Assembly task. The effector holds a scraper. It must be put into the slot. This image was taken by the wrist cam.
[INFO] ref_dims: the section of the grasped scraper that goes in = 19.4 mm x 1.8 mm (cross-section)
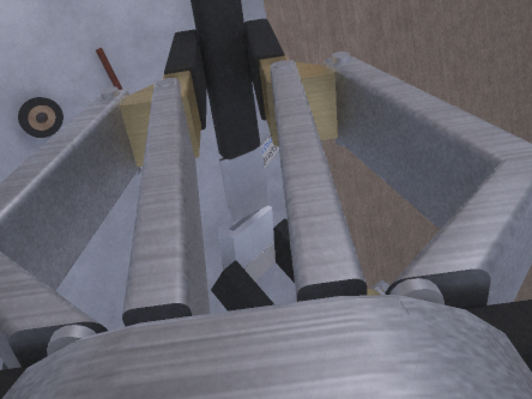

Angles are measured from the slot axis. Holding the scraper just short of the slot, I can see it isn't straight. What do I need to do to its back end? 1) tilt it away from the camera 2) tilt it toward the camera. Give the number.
1
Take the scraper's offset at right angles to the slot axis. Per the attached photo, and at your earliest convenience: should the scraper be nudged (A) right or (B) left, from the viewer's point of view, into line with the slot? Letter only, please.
B
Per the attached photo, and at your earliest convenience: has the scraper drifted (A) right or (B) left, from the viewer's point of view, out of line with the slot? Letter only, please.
A
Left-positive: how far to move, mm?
2.3 mm
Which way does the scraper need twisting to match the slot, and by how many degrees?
Counterclockwise, 19.8°
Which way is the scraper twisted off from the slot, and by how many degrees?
Clockwise, 19.8°
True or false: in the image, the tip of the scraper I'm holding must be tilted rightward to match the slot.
False
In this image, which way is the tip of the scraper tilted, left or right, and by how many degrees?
Right, 3.3 degrees
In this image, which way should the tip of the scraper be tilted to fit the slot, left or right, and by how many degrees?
Left, 3.3 degrees
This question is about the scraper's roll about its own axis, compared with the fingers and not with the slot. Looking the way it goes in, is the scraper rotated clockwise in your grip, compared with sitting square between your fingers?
No
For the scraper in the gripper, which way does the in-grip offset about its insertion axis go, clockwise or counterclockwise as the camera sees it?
counterclockwise
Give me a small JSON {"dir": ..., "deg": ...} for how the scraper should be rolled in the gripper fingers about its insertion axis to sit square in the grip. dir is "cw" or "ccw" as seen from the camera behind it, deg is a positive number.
{"dir": "cw", "deg": 24.9}
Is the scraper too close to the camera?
Yes.
